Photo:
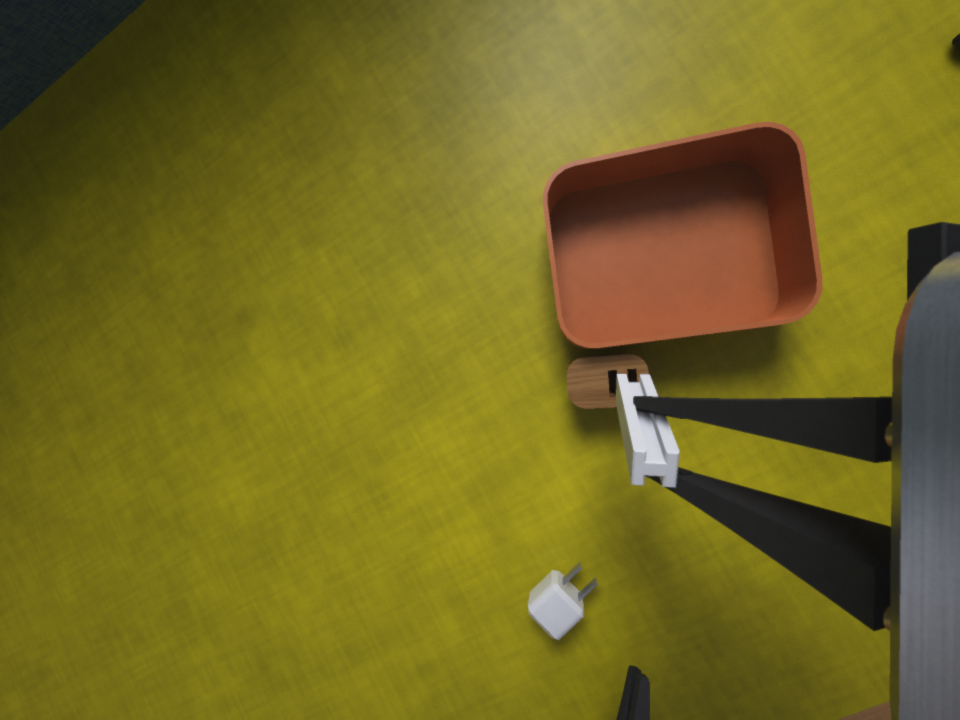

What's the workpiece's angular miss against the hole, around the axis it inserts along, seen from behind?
4 degrees clockwise
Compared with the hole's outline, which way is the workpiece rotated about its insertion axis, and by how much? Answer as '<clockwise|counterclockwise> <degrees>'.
clockwise 4
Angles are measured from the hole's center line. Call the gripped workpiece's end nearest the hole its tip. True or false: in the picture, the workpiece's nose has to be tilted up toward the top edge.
False
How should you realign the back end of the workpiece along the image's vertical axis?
Tilt it up
